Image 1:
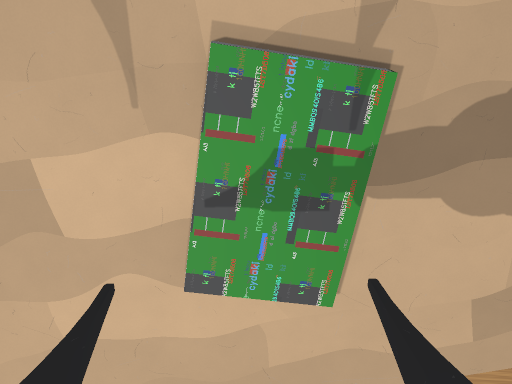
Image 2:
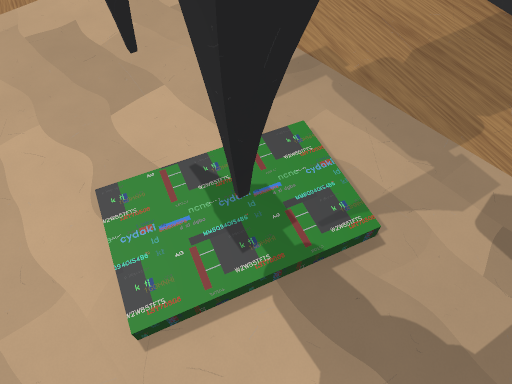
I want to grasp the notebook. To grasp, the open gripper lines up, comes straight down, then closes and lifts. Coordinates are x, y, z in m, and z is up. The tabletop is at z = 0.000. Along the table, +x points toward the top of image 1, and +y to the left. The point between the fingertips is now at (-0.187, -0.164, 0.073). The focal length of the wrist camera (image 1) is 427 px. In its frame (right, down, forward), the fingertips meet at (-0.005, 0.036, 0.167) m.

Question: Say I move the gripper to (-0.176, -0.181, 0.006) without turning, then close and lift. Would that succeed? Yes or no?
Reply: Yes

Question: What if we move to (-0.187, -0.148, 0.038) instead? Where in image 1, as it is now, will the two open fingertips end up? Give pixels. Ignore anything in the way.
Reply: (98, 242) and (313, 239)

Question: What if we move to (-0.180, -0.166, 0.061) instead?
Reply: (125, 255) and (367, 251)

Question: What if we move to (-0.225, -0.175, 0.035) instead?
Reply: (166, 303) and (361, 299)
